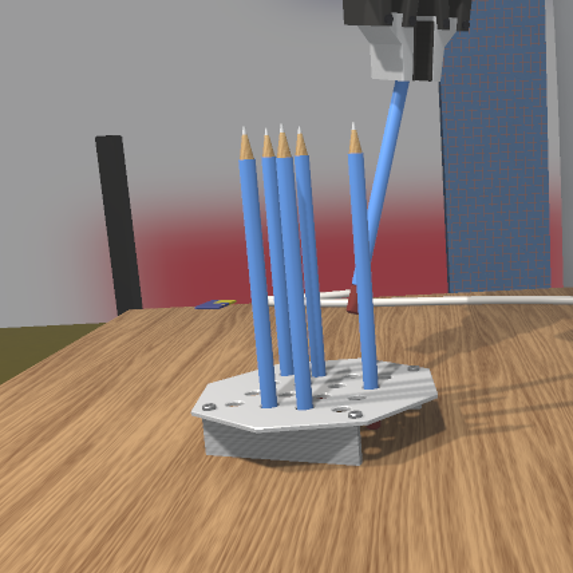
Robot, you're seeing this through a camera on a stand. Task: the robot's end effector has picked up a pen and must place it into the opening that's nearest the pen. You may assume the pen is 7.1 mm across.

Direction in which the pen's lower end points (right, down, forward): [-0.21, 0.98, -0.04]
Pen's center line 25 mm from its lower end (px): (363, 264)
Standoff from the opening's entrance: 31.0 mm

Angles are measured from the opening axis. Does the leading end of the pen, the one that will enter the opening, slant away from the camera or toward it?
toward

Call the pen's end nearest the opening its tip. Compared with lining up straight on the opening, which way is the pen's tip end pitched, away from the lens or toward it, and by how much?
Toward the lens, 13.5°

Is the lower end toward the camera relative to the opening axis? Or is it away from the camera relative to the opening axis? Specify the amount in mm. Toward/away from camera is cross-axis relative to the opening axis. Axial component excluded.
Hard to tell from this view: somewhere between 6.0 mm toward and 6.0 mm away. A closer look or another angle would help.
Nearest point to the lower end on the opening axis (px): (346, 315)
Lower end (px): (352, 313)

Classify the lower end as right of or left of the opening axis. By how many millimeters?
2.9 mm right
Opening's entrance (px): (351, 375)
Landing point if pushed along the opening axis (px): (356, 374)
